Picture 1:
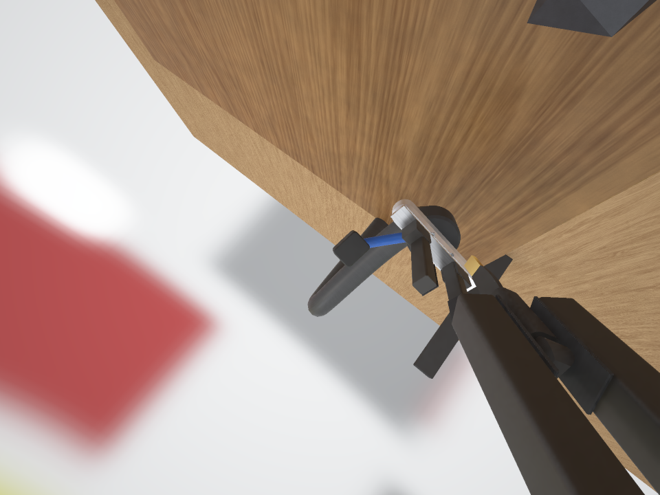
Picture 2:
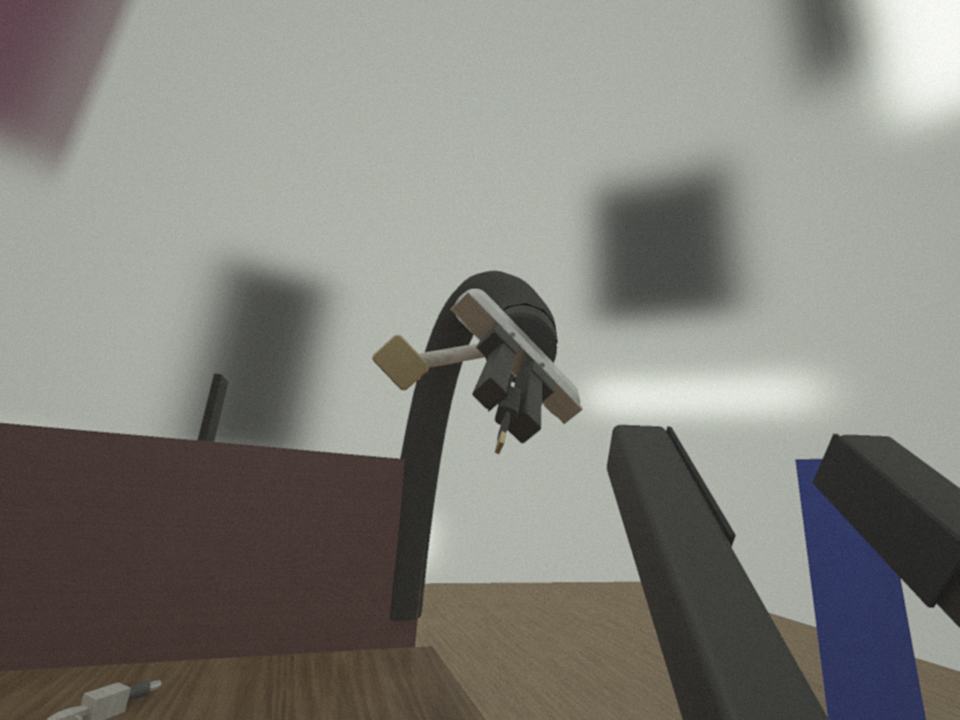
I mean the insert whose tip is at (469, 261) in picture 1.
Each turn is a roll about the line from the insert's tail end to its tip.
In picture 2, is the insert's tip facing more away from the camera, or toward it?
toward
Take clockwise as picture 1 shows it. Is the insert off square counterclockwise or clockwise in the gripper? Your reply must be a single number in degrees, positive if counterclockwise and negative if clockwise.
-23
